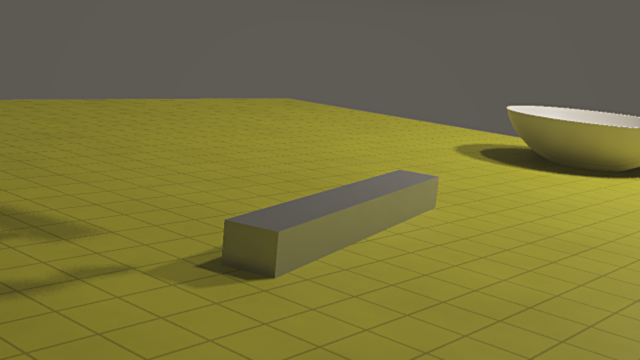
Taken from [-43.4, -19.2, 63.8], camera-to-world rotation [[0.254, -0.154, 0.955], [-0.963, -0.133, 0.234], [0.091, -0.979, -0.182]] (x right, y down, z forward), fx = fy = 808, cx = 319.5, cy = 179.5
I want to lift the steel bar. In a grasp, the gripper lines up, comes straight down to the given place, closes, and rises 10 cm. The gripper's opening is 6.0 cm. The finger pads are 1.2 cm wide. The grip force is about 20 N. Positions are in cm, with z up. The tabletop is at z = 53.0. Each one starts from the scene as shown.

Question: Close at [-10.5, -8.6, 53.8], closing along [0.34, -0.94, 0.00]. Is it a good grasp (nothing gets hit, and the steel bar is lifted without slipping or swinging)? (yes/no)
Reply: no

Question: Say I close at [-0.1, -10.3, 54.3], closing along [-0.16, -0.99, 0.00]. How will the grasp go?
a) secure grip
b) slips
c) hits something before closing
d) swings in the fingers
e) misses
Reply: a

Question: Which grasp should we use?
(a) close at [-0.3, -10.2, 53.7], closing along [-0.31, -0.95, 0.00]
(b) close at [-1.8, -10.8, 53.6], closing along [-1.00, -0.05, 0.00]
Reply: (a)

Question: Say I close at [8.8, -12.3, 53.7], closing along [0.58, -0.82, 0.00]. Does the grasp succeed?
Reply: No

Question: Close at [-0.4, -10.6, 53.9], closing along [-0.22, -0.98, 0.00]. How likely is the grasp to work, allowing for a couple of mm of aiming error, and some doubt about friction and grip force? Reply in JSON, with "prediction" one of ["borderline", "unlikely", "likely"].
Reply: {"prediction": "likely"}

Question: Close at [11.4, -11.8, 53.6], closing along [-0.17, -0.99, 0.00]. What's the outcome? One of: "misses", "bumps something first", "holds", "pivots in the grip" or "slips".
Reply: misses

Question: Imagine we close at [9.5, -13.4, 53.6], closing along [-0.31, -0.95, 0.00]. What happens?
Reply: It swings in the fingers, since they grip too far from its center of mass.

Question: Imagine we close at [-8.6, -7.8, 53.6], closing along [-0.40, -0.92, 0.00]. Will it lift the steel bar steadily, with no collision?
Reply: No.

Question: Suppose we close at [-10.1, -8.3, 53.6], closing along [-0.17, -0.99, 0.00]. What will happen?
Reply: It swings in the fingers, since they grip too far from its center of mass.

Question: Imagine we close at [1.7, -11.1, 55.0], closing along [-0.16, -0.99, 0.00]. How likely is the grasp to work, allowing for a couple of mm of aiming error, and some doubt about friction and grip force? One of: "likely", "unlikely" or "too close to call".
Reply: too close to call
